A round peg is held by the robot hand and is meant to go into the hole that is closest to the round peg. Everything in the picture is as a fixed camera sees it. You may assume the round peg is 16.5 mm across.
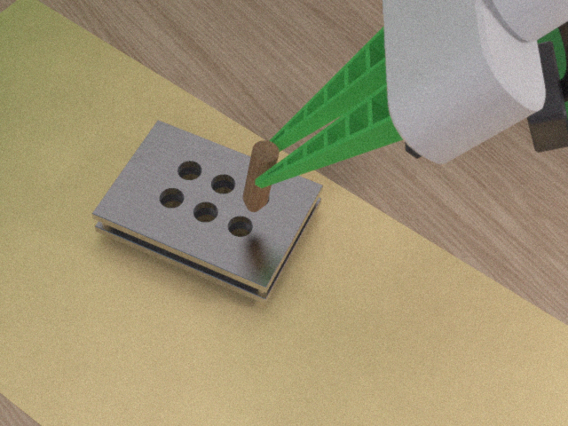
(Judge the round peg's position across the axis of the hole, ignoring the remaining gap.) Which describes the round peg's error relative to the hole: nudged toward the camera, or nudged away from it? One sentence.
It's nudged away from the camera.
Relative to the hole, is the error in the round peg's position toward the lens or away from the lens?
Away from the lens
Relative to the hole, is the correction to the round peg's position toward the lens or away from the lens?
Toward the lens
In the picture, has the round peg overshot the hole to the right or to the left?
It has overshot to the right.
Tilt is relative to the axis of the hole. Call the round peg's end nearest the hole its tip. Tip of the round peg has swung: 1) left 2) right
1
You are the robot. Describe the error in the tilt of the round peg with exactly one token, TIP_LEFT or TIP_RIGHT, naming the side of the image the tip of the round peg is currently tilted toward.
TIP_LEFT
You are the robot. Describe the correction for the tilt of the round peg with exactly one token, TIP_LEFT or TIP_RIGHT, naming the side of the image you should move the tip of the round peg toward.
TIP_RIGHT
